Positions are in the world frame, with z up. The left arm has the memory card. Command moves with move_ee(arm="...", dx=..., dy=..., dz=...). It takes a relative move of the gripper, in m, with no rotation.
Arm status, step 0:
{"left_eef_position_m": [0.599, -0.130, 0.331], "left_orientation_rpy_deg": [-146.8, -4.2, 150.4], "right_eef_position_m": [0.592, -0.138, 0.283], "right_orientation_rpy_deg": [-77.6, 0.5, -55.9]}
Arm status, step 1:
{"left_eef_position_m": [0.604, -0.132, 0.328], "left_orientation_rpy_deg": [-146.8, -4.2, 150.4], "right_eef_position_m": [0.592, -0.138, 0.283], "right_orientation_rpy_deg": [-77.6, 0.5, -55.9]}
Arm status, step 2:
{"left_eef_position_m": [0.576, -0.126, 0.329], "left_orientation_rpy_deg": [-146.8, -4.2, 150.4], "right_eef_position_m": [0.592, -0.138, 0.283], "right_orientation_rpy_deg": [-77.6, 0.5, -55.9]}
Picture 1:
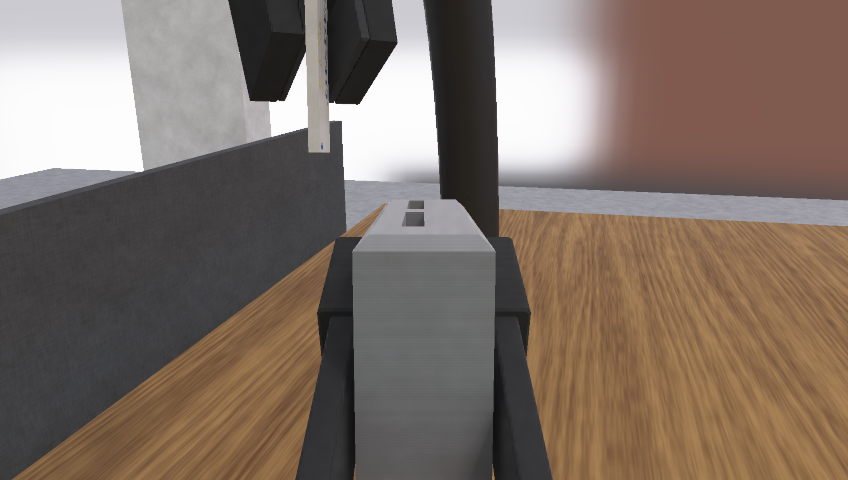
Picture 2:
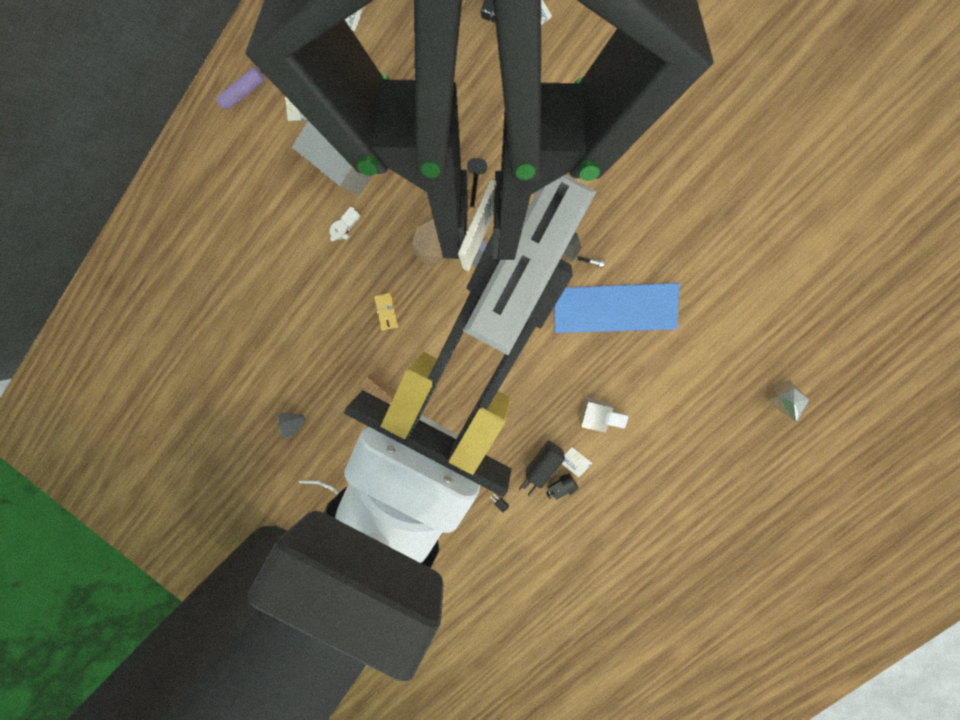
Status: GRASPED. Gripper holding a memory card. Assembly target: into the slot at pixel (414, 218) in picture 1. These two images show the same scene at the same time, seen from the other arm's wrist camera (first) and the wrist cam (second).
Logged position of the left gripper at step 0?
[0.599, -0.130, 0.331]
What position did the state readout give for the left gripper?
[0.576, -0.126, 0.329]
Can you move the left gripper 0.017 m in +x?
move_ee(arm="left", dx=0.017, dy=0.000, dz=0.000)
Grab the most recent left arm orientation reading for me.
[-146.8, -4.2, 150.4]
